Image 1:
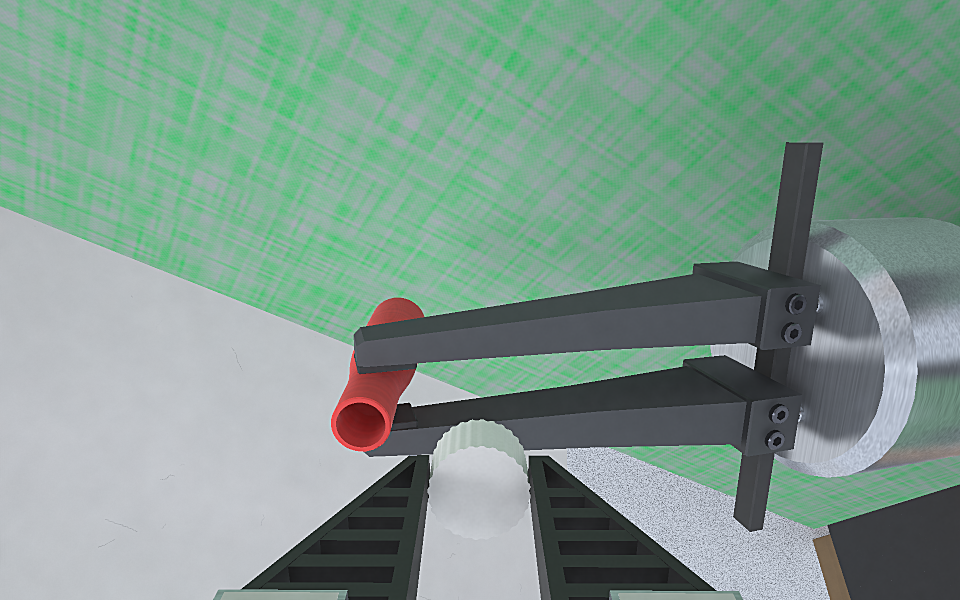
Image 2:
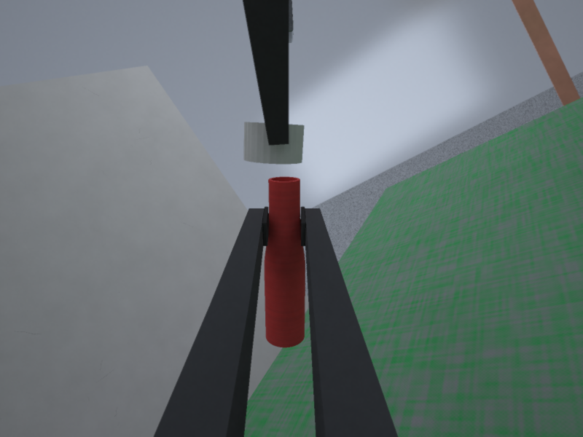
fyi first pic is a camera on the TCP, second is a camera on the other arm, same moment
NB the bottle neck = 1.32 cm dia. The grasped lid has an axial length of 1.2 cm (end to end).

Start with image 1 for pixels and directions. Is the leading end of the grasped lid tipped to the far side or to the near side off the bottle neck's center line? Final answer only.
Far side
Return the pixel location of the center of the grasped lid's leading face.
[479, 463]
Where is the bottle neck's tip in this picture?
[360, 425]
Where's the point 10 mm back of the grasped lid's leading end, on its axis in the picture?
[479, 488]
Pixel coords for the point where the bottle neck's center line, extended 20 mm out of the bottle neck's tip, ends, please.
[342, 474]
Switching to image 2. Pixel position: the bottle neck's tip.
[284, 179]
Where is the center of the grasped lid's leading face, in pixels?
[273, 160]
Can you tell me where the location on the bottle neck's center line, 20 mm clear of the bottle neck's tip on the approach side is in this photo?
[284, 128]
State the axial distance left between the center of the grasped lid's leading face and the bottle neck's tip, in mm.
10.4 mm
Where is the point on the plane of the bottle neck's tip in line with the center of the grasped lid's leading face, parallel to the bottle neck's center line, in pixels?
[273, 191]
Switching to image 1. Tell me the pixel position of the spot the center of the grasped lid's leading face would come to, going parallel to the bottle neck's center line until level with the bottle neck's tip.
[478, 438]
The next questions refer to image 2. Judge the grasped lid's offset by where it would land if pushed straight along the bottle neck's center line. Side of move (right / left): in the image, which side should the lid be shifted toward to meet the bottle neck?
Right
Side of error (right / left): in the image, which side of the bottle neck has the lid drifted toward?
Left
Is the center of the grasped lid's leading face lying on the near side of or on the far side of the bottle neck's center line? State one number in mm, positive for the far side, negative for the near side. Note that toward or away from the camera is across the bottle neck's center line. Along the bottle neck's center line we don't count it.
-25.8
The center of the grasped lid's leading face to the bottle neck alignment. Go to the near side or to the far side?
Far side
